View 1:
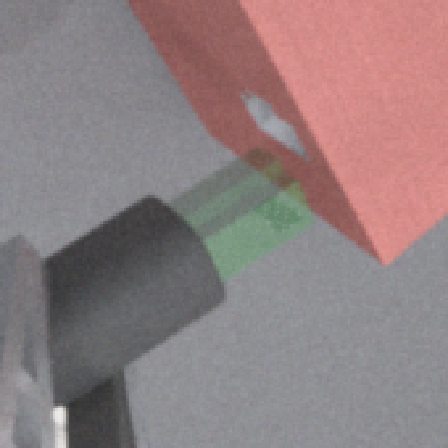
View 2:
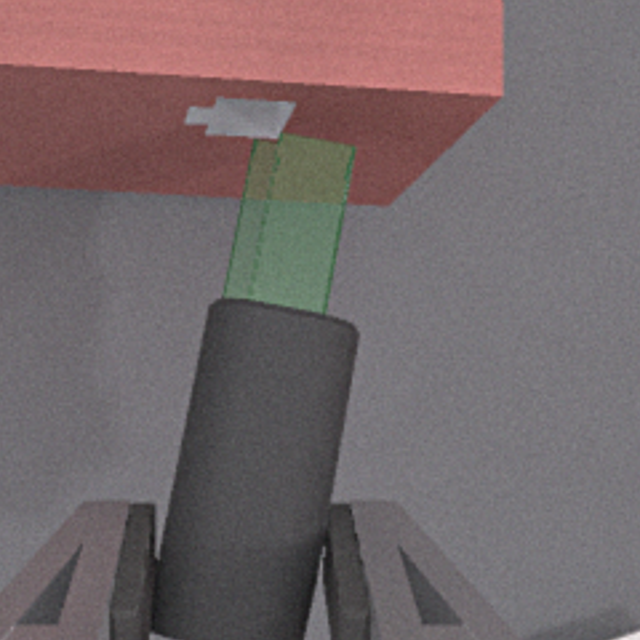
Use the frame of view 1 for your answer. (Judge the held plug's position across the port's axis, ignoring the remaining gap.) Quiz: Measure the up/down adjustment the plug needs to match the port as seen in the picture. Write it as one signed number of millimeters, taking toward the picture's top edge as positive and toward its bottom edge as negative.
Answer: +6.4 mm
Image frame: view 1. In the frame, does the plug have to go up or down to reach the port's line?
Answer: It has to go up in the frame.
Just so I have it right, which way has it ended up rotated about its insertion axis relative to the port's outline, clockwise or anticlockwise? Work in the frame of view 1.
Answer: Anticlockwise
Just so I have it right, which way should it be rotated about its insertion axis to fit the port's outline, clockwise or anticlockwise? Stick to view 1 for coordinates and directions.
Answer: Clockwise
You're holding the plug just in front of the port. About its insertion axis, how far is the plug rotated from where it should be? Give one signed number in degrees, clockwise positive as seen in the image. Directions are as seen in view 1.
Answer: -7°
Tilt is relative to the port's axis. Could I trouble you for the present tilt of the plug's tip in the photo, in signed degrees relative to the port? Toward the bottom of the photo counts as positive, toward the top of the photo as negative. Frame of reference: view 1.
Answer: +7°
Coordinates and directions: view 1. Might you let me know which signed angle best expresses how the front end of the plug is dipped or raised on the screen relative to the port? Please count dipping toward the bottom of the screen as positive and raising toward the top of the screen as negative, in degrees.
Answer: +7°
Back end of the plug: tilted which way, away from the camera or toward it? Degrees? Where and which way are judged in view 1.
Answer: Toward the camera, 6°
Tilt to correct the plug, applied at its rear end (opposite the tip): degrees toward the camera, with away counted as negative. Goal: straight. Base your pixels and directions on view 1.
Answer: -6°
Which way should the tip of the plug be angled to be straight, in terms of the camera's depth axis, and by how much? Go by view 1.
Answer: Toward the camera, 6°
